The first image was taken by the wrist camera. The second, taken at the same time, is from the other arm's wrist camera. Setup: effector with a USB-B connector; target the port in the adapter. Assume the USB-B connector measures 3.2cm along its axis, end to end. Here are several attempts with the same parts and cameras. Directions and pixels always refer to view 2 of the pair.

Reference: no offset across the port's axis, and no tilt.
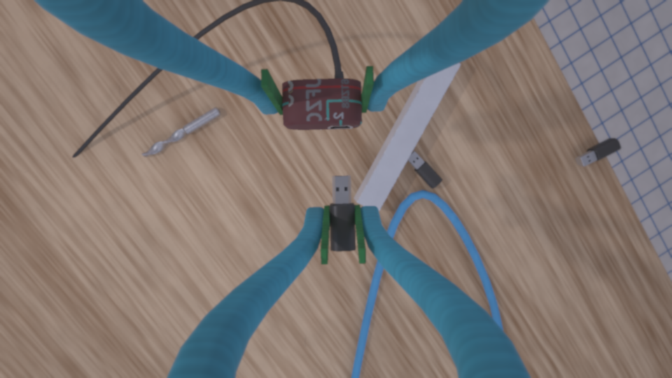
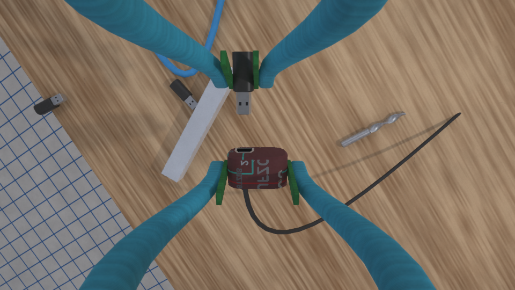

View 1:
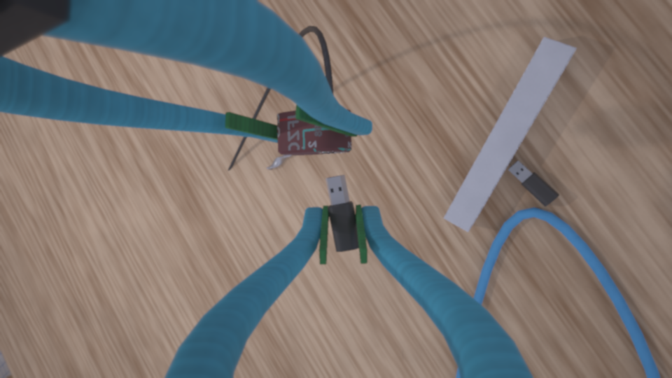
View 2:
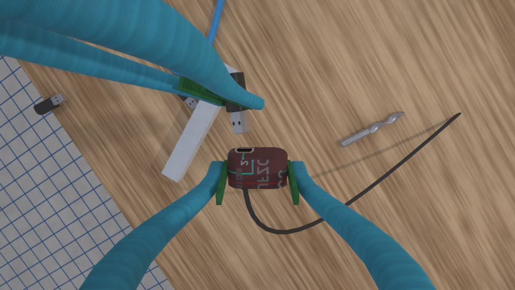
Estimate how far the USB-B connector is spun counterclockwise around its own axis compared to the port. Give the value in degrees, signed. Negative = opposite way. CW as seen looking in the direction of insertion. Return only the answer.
-25

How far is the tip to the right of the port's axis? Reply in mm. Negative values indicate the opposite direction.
-1.5

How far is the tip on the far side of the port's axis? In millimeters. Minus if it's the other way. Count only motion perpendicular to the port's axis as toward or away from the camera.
-0.5

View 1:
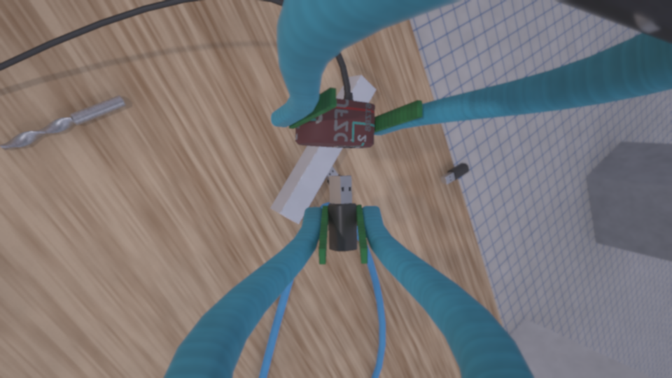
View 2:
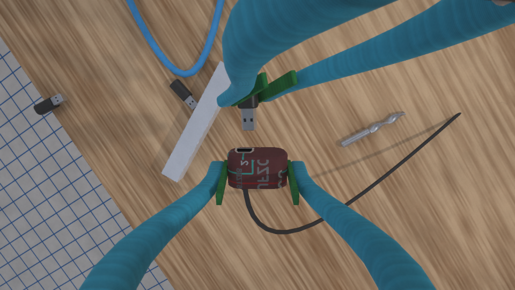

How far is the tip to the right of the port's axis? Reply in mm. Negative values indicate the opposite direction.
2.9

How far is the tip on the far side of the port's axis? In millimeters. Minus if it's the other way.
-1.2

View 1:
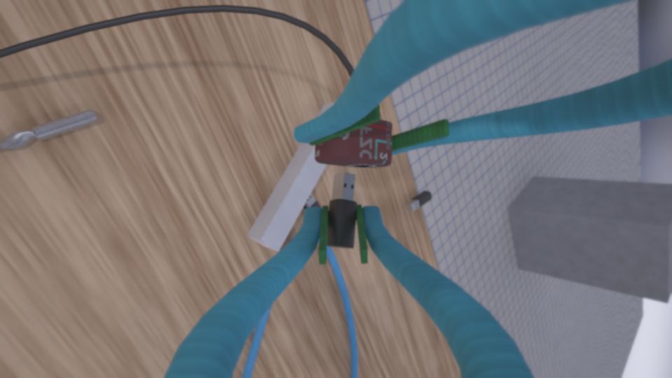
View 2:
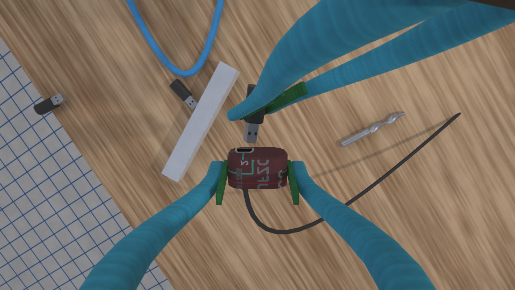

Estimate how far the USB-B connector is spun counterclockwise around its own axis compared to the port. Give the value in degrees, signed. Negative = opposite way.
10

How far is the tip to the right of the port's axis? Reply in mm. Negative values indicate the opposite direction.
3.4

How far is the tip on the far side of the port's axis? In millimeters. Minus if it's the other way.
7.5

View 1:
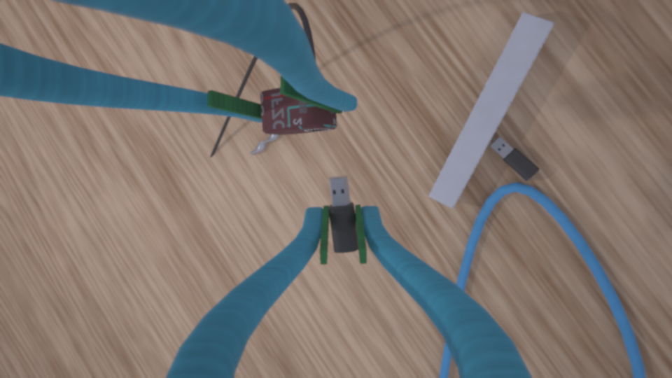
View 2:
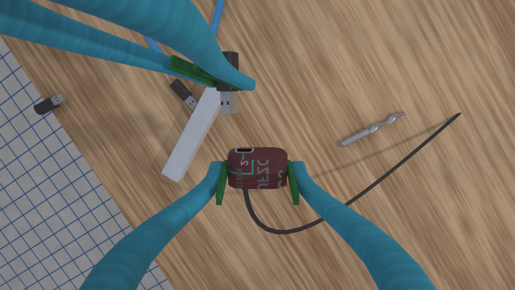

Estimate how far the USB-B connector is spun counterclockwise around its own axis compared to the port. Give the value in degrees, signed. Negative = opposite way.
-25

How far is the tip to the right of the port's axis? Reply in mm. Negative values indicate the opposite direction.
-8.1

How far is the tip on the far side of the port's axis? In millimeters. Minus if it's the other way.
1.7
